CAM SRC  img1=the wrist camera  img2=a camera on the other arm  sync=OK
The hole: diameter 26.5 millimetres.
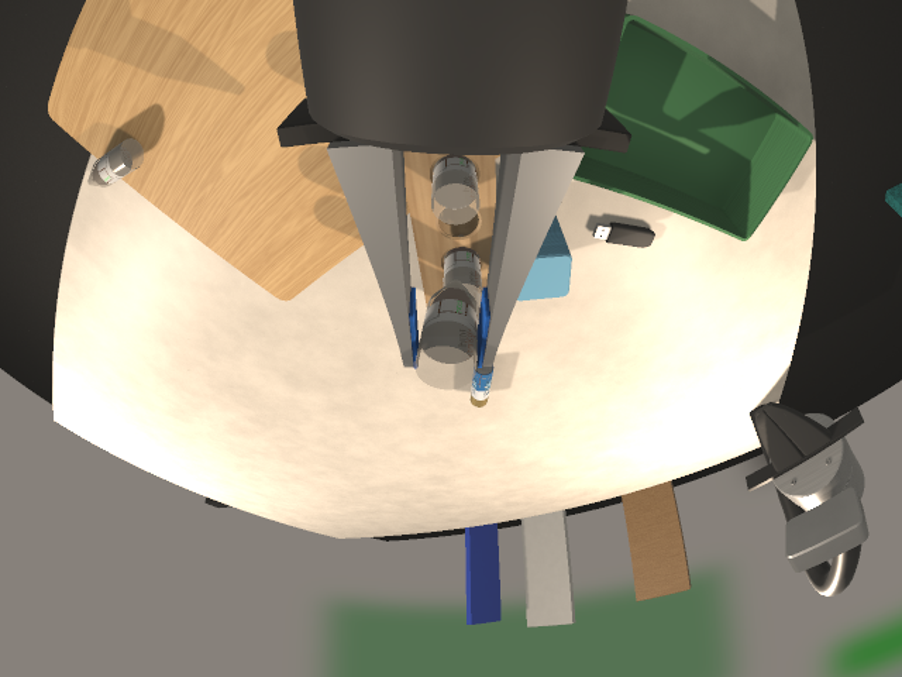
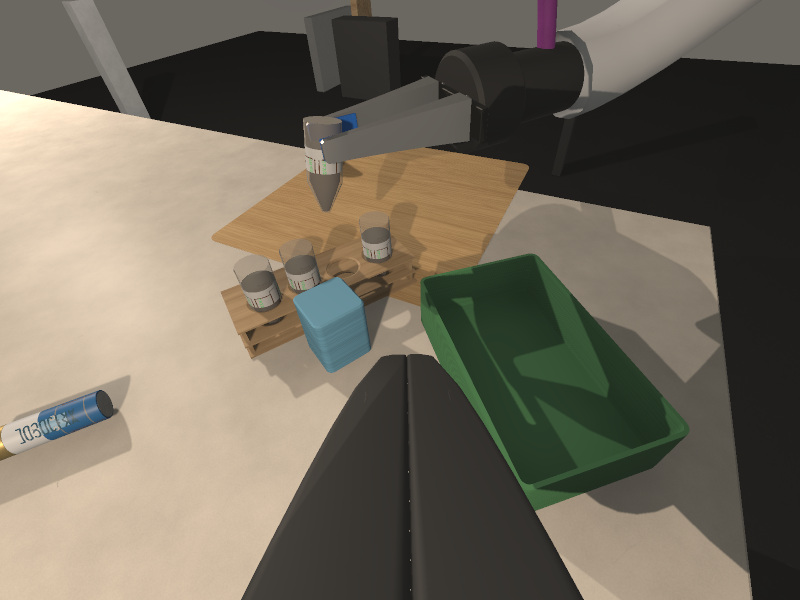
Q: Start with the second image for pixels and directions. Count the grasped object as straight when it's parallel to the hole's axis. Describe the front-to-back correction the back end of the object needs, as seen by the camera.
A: Leaning toward the camera
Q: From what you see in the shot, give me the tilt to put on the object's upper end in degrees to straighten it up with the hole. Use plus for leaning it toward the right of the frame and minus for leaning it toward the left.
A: -9°
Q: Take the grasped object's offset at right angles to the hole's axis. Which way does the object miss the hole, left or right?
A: left
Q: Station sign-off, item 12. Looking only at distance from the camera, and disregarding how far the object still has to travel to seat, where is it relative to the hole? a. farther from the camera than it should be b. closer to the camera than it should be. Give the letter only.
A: a
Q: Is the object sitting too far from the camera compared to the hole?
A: Yes
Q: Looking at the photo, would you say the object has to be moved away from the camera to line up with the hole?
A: No
